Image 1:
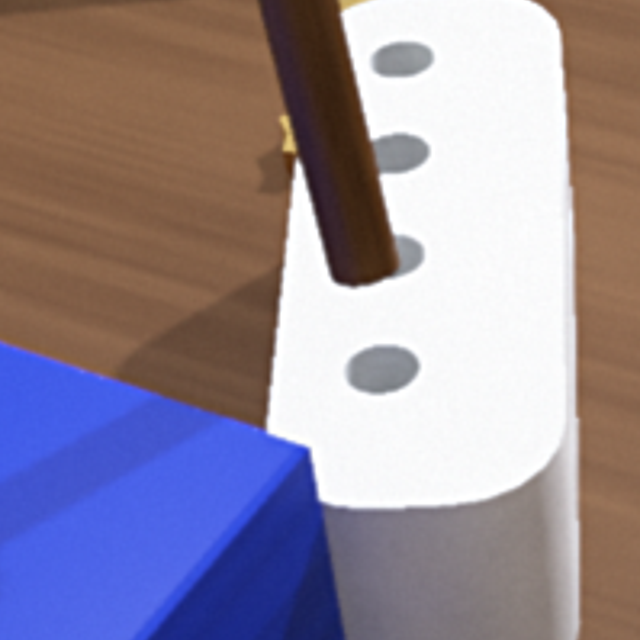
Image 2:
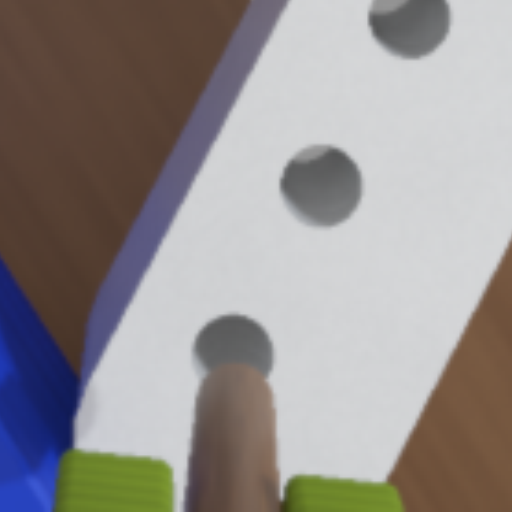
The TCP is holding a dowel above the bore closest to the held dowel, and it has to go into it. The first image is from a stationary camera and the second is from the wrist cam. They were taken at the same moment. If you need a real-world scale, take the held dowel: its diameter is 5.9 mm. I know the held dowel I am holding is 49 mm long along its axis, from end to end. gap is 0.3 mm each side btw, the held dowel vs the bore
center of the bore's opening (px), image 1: (381, 369)
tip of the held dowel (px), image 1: (364, 267)
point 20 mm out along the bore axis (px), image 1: (353, 171)
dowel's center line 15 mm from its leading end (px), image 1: (323, 101)
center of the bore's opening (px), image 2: (232, 356)
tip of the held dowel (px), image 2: (234, 404)
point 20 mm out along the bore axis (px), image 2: (242, 453)
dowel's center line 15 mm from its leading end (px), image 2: (233, 455)
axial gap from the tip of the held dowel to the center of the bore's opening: 11 mm
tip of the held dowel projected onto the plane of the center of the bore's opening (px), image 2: (230, 355)
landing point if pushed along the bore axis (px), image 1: (379, 369)

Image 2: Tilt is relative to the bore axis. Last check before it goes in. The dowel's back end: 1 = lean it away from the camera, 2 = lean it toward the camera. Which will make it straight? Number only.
1

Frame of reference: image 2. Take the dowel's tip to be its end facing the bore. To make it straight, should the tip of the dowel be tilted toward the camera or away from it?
The tip should be tilted 8° toward the camera.

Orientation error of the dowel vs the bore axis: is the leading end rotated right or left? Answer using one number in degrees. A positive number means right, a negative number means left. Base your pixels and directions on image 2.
2

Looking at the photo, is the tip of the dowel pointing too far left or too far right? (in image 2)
It's pointing too far right.

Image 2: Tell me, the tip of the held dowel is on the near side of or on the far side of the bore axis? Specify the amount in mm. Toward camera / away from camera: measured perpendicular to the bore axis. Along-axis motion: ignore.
0 mm
